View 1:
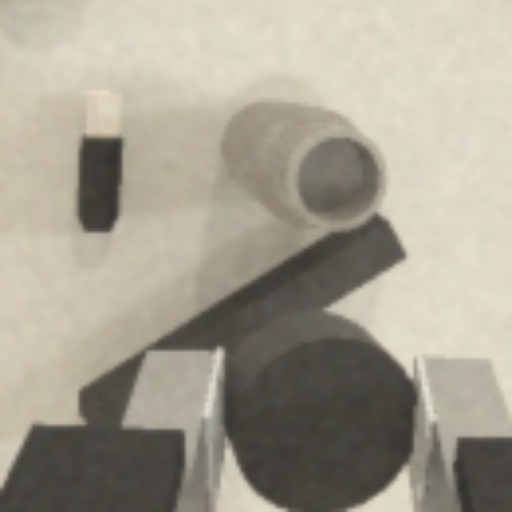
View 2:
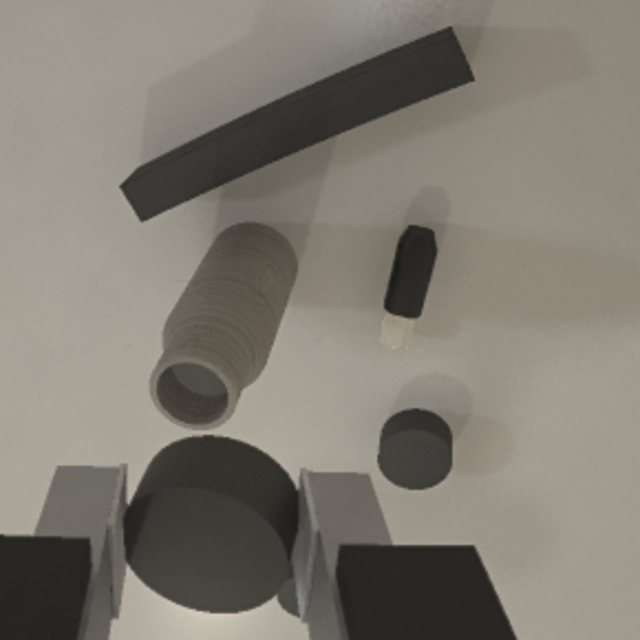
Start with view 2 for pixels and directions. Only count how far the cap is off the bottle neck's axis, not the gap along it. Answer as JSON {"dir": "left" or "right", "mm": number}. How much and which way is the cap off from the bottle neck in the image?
{"dir": "right", "mm": 16.2}
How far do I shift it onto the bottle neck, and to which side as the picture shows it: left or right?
16.2 mm to the left
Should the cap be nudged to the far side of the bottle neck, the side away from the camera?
Yes
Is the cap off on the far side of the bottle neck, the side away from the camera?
No
